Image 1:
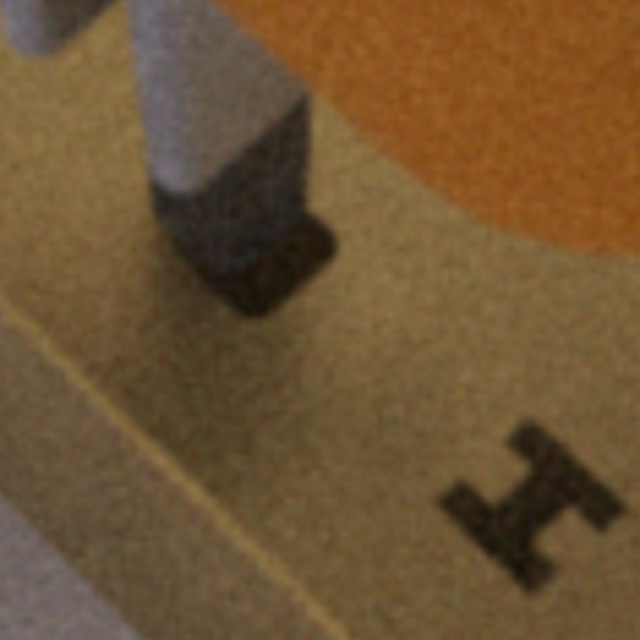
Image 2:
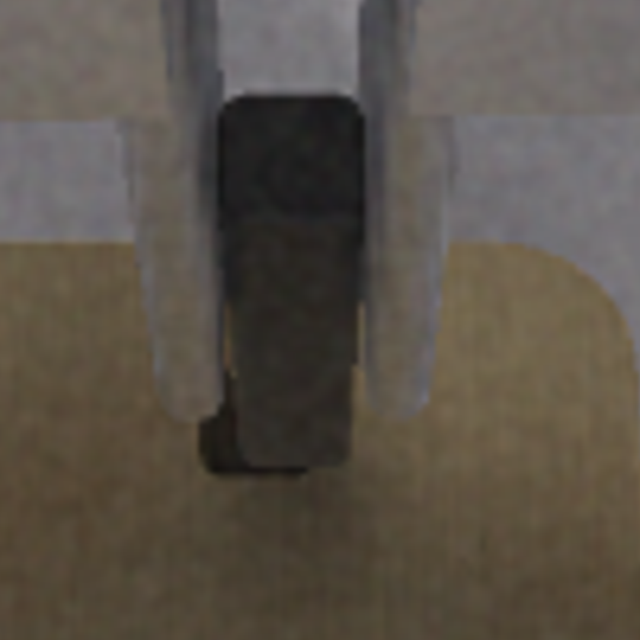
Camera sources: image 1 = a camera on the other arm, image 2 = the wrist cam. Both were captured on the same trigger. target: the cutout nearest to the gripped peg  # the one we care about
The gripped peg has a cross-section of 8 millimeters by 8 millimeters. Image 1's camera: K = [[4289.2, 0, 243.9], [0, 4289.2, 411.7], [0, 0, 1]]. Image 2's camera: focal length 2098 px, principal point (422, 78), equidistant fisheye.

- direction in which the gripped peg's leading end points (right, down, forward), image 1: [0.00, 0.42, 0.91]
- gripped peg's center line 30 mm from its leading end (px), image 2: (291, 232)
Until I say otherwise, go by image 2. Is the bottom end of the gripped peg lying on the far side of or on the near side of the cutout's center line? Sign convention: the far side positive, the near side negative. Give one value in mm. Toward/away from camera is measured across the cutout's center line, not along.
-0.3
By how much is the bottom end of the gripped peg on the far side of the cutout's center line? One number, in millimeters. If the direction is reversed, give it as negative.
-0.3
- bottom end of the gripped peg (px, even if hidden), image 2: (294, 416)
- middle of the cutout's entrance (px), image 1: (256, 244)
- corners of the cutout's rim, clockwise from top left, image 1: (161, 241), (258, 160), (350, 247), (253, 329)
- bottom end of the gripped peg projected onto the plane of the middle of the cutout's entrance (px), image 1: (229, 215)
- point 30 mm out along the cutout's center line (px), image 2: (247, 239)
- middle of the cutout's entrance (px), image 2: (258, 421)
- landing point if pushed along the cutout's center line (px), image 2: (295, 423)
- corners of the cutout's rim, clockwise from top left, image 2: (200, 366), (316, 366), (317, 476), (198, 476)
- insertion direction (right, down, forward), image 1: [0.00, 0.42, 0.91]
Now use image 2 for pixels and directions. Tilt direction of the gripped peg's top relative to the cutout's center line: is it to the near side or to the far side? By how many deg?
0 degrees
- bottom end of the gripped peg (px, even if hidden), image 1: (229, 206)
